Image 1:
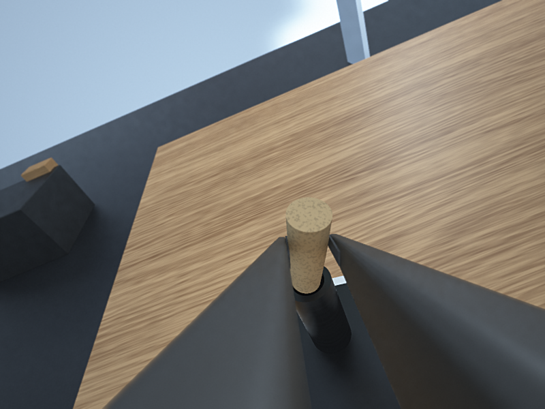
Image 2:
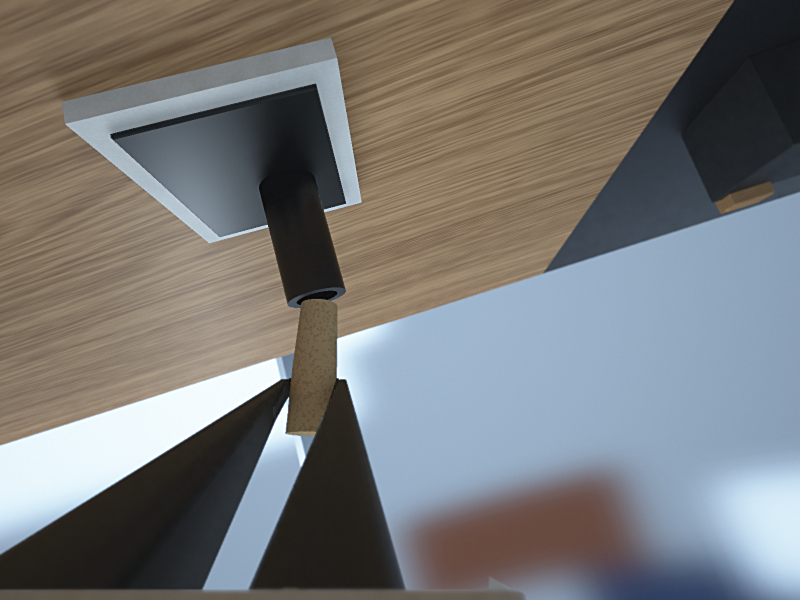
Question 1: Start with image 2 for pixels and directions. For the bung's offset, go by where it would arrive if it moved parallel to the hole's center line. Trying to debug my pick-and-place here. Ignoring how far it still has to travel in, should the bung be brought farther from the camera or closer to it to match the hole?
Farther

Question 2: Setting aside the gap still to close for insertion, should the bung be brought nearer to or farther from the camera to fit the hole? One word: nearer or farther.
farther

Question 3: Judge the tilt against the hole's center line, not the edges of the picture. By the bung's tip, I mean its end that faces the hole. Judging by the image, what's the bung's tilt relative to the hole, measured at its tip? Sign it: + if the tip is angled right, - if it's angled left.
17°

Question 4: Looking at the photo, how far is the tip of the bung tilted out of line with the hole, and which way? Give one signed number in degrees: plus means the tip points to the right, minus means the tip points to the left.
17°

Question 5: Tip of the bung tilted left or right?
Right

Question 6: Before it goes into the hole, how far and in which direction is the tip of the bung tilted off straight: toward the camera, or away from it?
8° away from the camera
